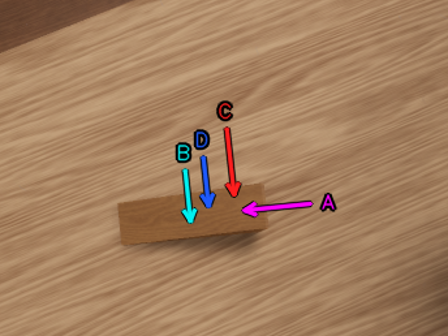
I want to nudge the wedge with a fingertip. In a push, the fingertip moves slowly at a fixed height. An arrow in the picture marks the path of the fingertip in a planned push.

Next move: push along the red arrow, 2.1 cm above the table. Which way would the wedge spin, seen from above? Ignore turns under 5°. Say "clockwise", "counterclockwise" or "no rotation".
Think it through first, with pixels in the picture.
The push goes from (226, 129) to (234, 194).
In the picture, it goes mostly down.
The center of mass is at (209, 214).
The push's line passes right of the center of mass.
Pushing down, right of the center of mass, turns it clockwise.
Answer: clockwise
